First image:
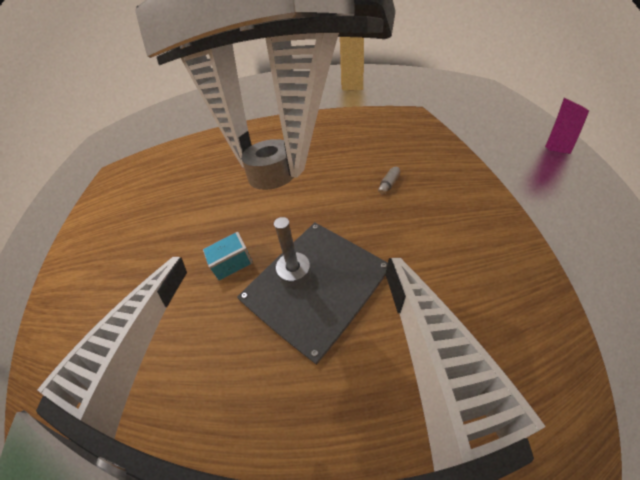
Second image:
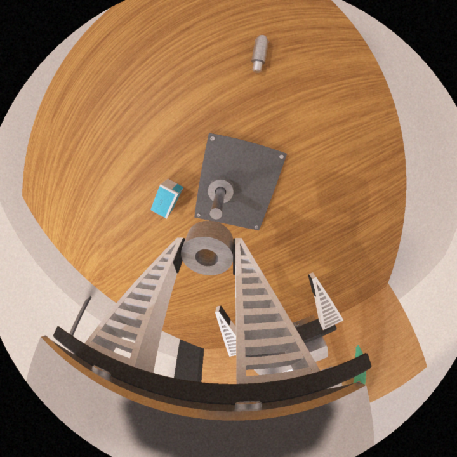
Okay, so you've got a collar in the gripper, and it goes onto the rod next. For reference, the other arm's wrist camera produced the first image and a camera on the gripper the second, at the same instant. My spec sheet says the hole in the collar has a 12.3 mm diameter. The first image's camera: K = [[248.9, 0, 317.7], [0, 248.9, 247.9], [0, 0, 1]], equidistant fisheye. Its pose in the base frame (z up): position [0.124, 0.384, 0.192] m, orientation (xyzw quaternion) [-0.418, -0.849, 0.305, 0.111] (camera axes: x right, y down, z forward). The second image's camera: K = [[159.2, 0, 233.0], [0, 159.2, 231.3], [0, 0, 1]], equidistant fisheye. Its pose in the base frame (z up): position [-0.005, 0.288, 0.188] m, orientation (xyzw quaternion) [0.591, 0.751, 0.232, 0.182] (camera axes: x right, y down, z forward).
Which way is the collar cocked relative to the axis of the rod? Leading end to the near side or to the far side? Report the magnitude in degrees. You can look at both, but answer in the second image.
0.0 degrees
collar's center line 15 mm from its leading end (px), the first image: [266, 152]
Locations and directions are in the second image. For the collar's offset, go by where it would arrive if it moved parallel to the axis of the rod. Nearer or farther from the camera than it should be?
nearer
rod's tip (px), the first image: [281, 222]
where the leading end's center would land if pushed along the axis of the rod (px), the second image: [215, 211]
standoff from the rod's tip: 37.7 mm
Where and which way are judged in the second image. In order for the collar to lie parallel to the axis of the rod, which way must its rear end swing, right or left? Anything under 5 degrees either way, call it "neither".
neither
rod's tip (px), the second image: [215, 213]
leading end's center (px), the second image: [209, 240]
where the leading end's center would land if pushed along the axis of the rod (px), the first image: [282, 220]
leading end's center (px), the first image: [271, 174]
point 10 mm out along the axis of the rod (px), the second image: [214, 220]
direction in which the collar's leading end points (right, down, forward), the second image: [0.00, -0.56, 0.83]
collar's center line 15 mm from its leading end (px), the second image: [206, 257]
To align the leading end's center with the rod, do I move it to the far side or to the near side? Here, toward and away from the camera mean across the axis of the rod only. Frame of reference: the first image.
near side
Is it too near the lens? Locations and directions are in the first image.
No
